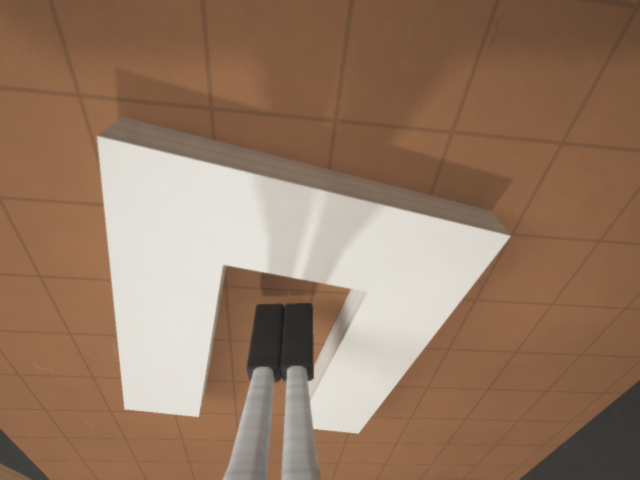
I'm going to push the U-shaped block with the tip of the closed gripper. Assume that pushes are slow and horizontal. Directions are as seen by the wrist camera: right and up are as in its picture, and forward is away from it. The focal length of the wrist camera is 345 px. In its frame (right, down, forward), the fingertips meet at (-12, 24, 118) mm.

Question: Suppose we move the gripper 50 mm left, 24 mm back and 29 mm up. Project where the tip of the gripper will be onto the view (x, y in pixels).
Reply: (91, 221)

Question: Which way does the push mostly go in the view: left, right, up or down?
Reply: left

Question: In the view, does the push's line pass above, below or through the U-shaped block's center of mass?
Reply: Through it

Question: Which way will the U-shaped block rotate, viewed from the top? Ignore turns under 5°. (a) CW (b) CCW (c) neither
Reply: c
